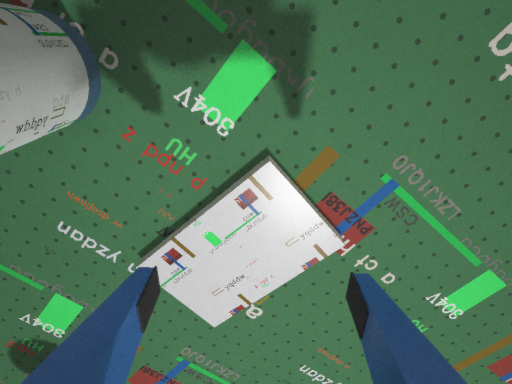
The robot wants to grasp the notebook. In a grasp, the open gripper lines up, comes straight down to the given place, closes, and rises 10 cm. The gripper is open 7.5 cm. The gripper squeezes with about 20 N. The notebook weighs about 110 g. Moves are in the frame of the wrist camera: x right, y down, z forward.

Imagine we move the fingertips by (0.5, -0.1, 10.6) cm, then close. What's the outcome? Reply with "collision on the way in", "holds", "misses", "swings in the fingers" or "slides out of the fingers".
collision on the way in
